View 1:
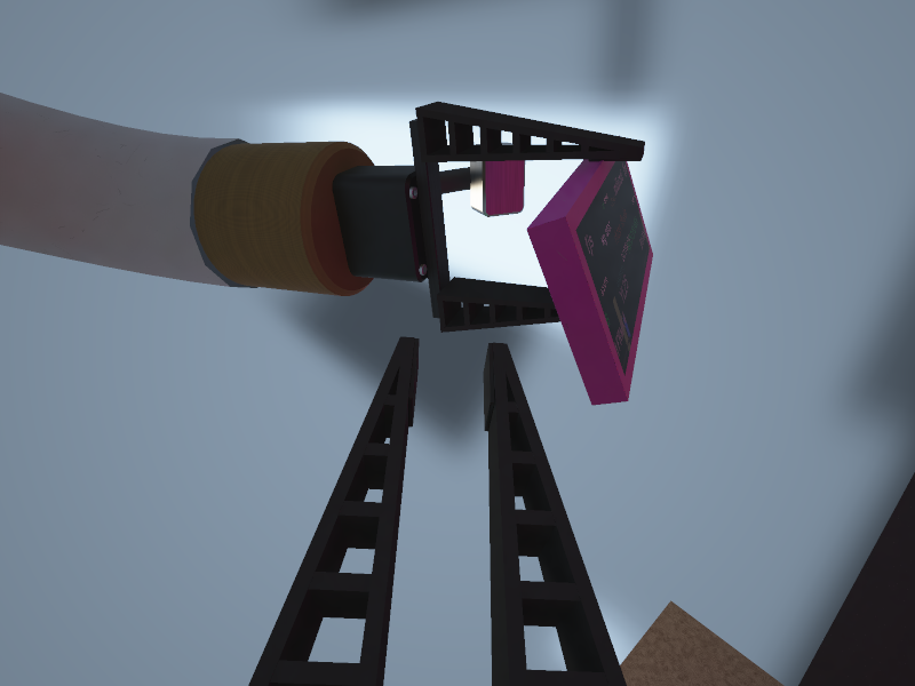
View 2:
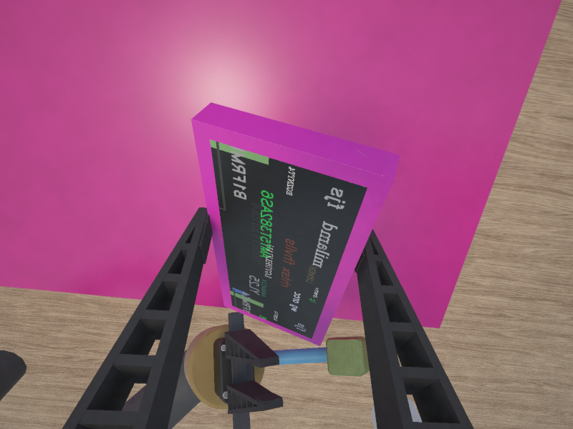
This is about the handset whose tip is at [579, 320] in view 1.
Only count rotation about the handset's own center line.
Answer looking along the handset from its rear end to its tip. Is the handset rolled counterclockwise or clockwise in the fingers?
clockwise

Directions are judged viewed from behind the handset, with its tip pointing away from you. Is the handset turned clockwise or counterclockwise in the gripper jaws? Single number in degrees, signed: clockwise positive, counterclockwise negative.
20

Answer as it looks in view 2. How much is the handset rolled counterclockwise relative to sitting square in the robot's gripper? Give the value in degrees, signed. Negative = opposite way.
-20
